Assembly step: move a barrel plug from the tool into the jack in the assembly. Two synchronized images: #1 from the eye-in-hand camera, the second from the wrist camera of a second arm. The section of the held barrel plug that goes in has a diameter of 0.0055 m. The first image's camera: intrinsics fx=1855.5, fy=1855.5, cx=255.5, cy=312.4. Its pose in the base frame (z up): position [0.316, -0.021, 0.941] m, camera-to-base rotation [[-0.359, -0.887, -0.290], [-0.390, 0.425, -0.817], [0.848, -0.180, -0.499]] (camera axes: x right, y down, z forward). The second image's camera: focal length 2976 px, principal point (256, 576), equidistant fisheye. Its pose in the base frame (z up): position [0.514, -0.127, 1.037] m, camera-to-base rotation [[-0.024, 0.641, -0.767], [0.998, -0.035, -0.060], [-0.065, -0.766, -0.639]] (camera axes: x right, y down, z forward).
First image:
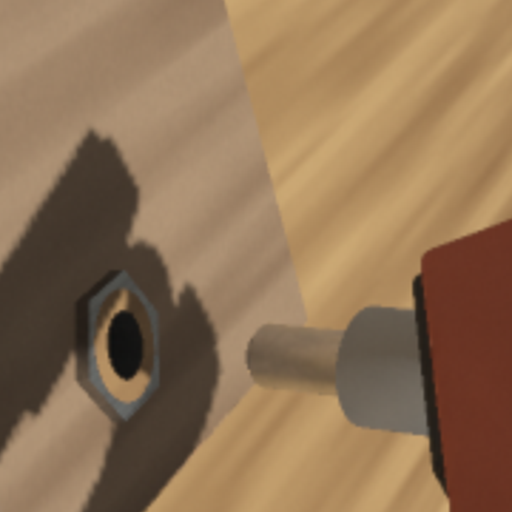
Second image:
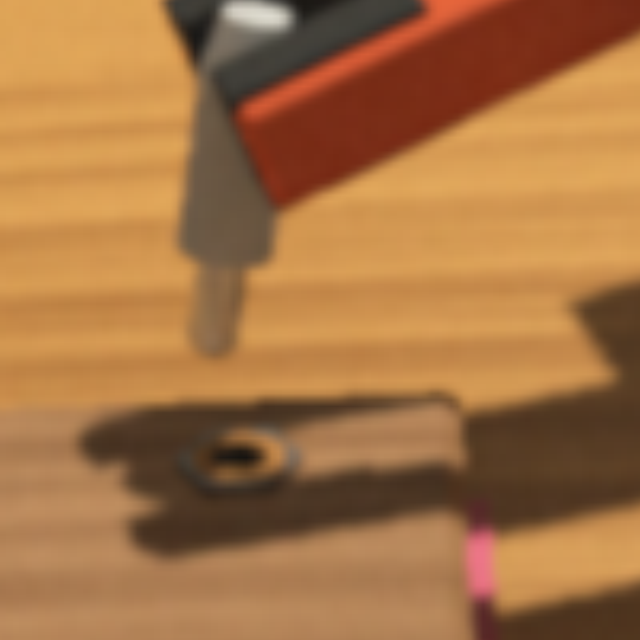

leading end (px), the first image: (259, 354)
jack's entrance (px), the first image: (124, 345)
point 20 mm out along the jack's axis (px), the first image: (335, 331)
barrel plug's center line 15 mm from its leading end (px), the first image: (411, 371)
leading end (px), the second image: (211, 348)
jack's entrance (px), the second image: (238, 457)
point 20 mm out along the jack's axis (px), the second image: (226, 284)
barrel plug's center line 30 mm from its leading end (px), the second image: (248, 73)
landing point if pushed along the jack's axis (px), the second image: (218, 444)
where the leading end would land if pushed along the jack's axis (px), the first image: (144, 361)
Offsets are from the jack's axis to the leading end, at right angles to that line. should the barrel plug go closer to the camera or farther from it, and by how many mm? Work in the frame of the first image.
closer to the camera, 3 mm
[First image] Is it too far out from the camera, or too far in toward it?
Too far out from the camera, 3 mm.
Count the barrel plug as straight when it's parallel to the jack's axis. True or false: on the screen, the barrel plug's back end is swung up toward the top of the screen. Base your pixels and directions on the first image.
False
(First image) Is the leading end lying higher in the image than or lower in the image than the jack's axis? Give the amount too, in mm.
lower, 2 mm
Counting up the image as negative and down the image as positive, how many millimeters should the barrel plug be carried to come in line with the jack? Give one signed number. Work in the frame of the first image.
-2 mm
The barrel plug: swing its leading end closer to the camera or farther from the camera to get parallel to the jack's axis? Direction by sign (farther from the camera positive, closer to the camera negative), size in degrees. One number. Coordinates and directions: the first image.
-8
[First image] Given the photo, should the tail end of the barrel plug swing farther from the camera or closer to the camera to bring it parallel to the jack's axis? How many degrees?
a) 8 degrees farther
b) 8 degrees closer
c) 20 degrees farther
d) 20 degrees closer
a
